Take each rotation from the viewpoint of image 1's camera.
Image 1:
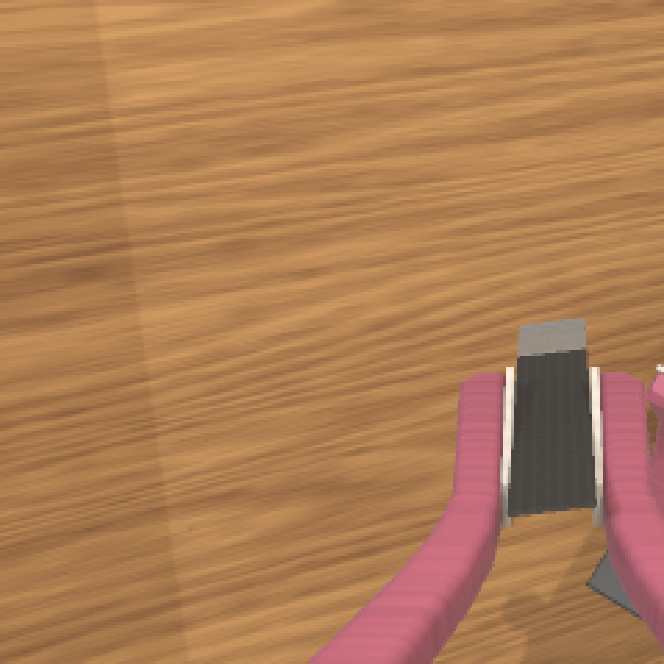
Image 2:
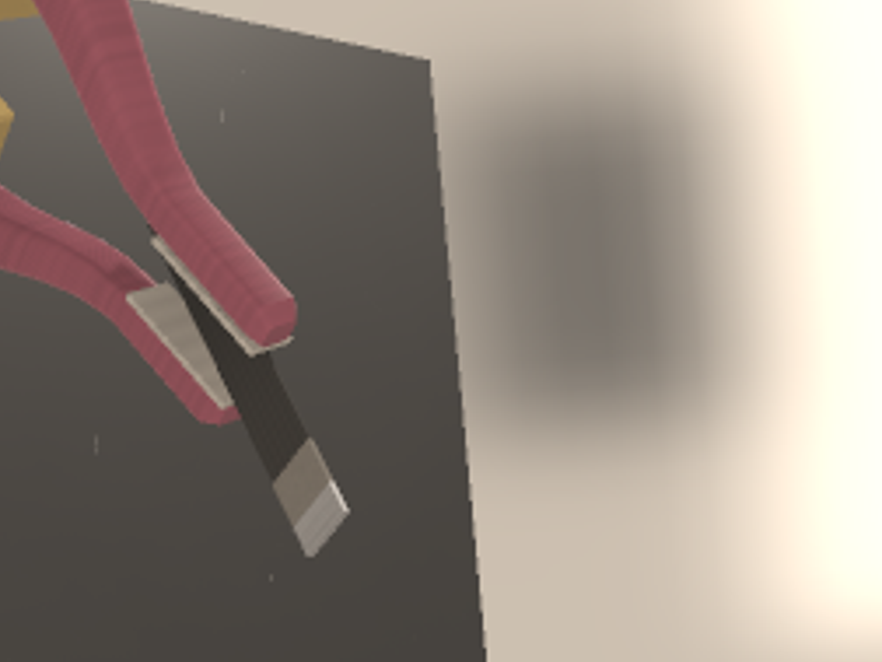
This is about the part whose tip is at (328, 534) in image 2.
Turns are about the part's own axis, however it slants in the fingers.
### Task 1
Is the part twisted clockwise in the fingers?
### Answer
no
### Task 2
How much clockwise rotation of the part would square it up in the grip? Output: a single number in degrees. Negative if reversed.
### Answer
+7
